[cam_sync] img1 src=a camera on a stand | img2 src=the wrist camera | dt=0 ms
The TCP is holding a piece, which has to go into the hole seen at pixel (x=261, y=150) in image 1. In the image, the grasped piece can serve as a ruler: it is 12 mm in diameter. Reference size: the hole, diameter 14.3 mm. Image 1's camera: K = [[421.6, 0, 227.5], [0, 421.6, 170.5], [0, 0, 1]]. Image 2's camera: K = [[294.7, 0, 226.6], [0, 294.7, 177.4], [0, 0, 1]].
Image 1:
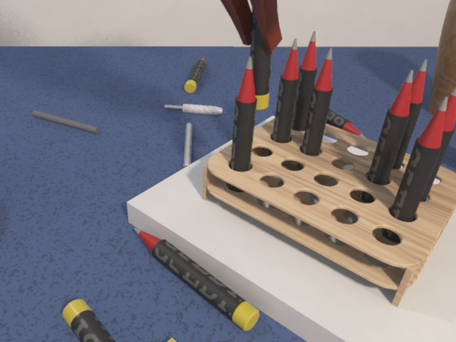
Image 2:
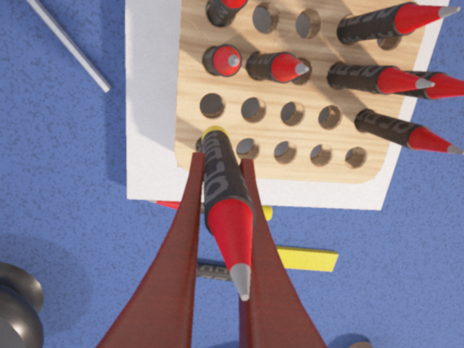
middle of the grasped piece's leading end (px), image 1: [257, 106]
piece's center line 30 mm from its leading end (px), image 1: [260, 56]
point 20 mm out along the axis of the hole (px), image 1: [265, 122]
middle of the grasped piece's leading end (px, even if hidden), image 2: [215, 138]
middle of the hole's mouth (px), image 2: [212, 106]
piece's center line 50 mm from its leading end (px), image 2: [223, 182]
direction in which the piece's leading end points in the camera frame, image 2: [-0.09, -0.39, 0.92]
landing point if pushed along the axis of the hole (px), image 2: [209, 123]
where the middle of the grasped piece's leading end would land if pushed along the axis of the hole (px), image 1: [252, 155]
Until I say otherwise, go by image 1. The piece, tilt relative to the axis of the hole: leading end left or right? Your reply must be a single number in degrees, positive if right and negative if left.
2.6
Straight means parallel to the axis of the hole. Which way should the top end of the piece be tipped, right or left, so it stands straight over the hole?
It should be tipped right.
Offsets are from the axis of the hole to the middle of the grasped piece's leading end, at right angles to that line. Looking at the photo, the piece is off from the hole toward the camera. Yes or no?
Yes
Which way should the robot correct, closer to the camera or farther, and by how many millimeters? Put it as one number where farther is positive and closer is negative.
+7.8 mm
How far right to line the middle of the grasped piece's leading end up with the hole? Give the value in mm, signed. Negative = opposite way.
5.5
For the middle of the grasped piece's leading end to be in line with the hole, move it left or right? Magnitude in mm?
right, 5.5 mm
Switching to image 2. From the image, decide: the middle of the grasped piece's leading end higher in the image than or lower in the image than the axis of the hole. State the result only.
lower
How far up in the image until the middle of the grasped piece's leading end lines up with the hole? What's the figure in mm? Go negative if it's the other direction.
9.4
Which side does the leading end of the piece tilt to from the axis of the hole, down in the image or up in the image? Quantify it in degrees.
up, 1.3°
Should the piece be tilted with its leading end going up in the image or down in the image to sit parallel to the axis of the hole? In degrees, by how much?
down, 1.3°
